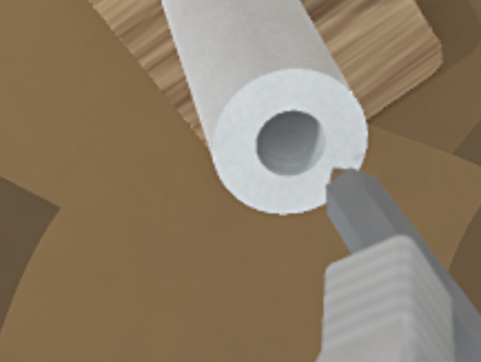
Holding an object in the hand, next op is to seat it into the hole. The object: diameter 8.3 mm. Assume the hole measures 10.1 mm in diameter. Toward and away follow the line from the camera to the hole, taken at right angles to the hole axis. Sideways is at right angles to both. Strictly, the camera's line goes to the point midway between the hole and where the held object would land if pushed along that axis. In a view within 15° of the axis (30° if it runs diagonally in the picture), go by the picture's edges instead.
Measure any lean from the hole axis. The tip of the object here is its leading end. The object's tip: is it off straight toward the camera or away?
Away, by 7.5°.
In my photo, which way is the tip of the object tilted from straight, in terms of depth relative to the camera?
Away from the camera
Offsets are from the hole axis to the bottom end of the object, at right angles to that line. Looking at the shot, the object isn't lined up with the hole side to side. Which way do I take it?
Left
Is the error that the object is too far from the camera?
Yes
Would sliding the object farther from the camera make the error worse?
Yes
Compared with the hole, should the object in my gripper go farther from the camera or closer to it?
It should go closer to the camera.
